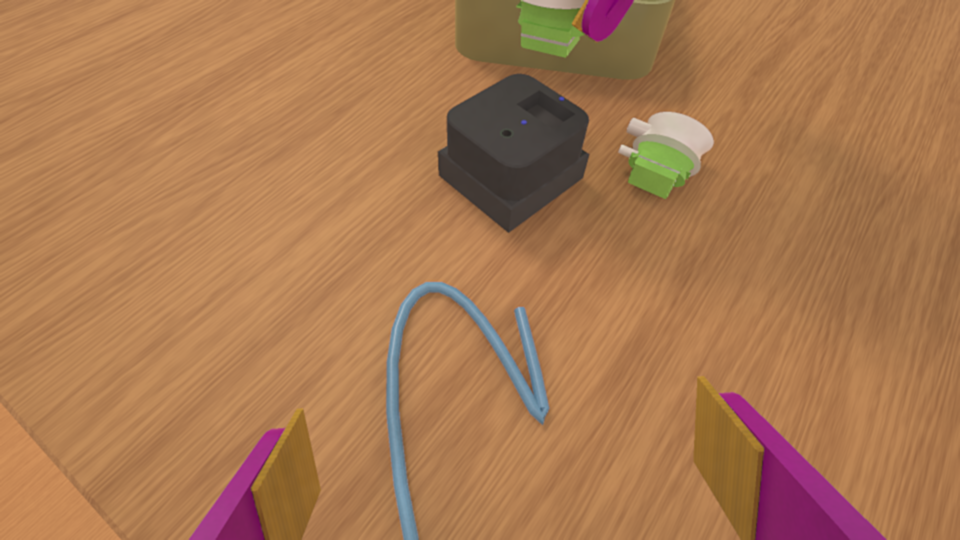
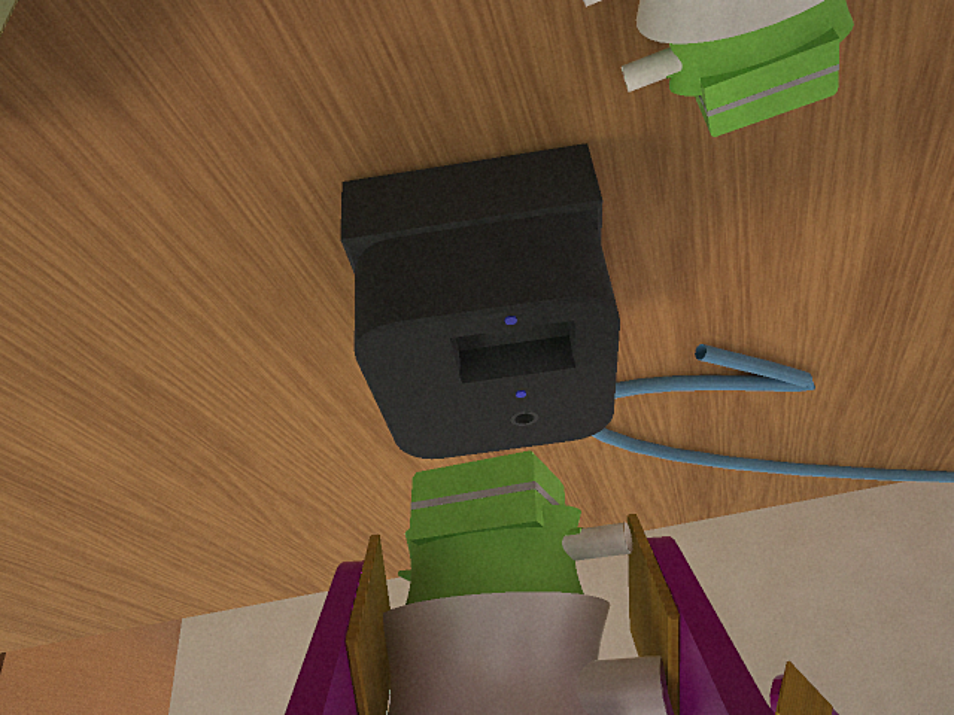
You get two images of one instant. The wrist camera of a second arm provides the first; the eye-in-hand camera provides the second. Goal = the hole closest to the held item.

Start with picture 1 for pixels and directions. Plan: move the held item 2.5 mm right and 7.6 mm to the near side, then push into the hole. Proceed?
Not yet. Swing the held item's back end 5° right, pivoting on its tip. Roll it 18° clockwise, as seen from its back end. Then make that move, and guide it straight in.
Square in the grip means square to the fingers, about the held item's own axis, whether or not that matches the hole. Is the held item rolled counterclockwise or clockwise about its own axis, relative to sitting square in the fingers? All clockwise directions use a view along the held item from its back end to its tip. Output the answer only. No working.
counterclockwise
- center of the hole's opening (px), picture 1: (545,109)
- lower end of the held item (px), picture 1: (550,44)
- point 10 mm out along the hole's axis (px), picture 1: (549,89)
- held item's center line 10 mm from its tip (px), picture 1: (551,20)
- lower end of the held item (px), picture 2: (489,476)
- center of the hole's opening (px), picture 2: (515,353)
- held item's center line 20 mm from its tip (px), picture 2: (490,612)
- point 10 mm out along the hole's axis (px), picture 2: (522,402)
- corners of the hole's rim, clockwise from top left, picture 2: (449,338), (574,320), (575,367), (461,383)
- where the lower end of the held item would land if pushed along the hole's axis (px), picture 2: (475,344)
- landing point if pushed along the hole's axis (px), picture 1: (541,97)
